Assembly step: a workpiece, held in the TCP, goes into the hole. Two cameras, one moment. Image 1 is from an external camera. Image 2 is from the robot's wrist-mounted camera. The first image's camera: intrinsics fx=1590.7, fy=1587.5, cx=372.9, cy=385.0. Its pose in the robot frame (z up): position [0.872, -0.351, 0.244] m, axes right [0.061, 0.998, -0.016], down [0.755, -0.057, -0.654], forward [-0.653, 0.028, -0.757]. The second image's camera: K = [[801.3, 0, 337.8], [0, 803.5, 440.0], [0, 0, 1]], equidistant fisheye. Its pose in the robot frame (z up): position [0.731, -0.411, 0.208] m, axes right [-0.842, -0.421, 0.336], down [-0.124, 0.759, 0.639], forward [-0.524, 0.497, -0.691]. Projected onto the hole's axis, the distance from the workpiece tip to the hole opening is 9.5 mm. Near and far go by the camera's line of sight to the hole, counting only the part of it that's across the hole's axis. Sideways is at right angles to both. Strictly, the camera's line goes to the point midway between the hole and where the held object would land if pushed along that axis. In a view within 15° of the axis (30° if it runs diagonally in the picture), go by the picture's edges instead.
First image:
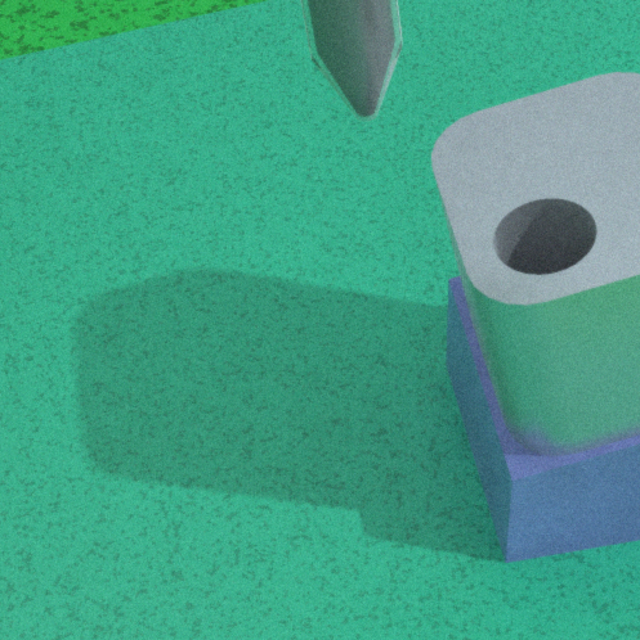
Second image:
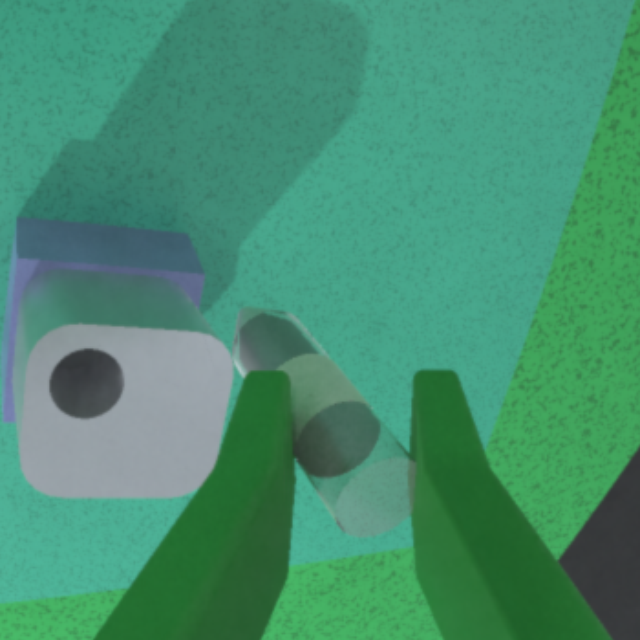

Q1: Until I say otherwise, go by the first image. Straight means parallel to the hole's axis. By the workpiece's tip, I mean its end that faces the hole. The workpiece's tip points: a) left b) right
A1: a
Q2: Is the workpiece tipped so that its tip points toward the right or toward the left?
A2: Its tip points toward the left.
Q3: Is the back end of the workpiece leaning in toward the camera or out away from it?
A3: away
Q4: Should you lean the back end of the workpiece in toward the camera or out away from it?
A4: toward
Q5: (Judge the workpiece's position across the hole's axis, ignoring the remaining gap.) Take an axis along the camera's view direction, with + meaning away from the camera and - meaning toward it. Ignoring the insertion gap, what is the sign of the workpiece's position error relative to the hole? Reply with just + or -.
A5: +
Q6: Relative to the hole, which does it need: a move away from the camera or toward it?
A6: toward
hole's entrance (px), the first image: [544, 235]
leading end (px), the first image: [366, 114]
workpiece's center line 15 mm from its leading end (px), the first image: [355, 39]
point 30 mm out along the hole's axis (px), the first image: [517, 94]
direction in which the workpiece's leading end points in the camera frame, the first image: [0.12, 0.68, 0.73]
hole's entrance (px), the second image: [86, 384]
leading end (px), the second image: [246, 314]
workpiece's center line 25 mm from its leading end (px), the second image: [291, 375]
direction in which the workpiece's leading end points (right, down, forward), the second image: [-0.41, -0.57, 0.71]
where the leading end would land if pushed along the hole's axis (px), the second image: [233, 299]
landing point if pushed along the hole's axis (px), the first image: [378, 155]
